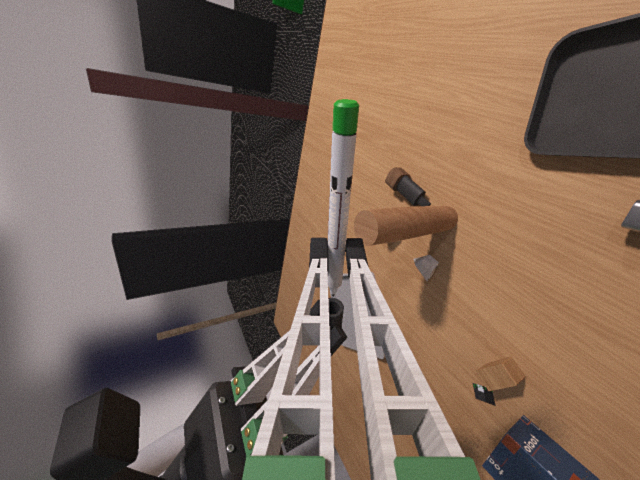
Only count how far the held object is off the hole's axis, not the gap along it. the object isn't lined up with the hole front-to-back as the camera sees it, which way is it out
forward, toward the camera
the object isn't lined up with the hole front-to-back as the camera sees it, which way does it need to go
back, away from the camera
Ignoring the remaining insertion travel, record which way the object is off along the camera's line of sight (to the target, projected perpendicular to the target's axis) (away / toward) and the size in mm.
Toward, 2.0 mm
